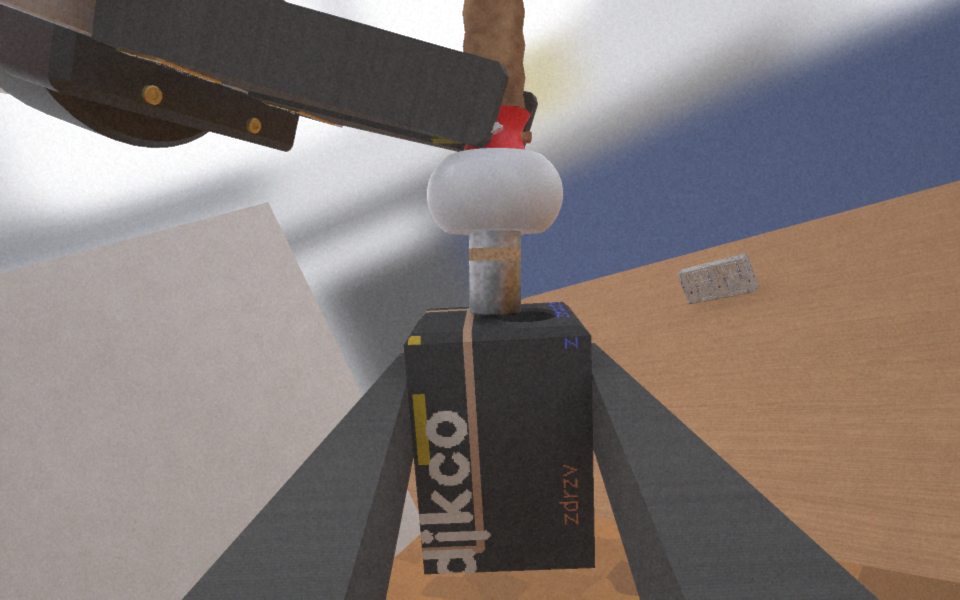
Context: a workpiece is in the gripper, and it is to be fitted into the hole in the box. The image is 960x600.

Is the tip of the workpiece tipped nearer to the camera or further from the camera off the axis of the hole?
nearer

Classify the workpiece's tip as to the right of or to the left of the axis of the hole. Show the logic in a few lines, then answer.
Tip at (495, 313), hole at (525, 314)
Gap along the axis ≈ 1.1 mm
Pushed straight in, it lands at (495, 317)
Its miss has a component of 30.1 px to the left
Scale that way ≈ 4.21 px/mm
Offset = 30.1 / 4.21 = 7.1 mm
Answer: left

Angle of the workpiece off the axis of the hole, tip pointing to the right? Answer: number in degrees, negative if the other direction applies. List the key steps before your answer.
Tip at (495, 313)
50 mm back along its center line: (494, 96)
If it were straight, that would be at (483, 89)
The difference has a component of 9.8 px to the right
At about 4.48 px/mm, that's 9.8 / 4.48 = 2.2 mm
Its rear end leans asin(2.2 / 50) = 3° that way, so its tip points to the left
Answer: -3

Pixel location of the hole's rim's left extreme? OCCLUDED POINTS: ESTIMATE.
(496, 316)

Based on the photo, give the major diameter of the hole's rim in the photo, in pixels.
58

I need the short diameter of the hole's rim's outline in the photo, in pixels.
13

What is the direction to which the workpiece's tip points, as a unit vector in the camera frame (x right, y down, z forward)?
[0.01, 1.00, 0.07]

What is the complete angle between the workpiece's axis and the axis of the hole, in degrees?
8
